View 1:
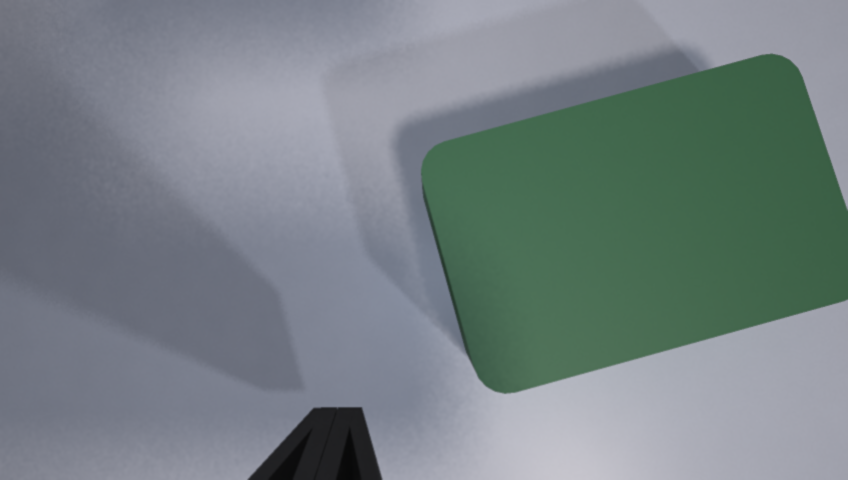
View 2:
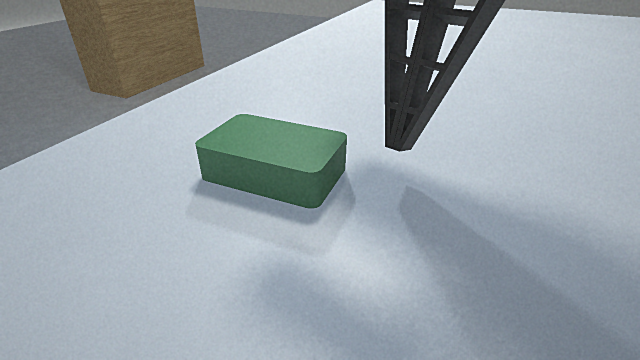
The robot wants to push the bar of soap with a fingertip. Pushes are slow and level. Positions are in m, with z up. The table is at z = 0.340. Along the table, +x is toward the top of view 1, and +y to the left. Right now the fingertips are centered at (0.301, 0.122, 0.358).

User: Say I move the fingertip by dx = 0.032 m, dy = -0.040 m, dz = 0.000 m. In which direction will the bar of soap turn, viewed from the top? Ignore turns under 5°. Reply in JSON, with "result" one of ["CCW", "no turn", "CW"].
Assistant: {"result": "no turn"}

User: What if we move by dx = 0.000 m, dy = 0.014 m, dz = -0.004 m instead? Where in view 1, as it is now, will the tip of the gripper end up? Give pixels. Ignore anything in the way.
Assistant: (276, 440)
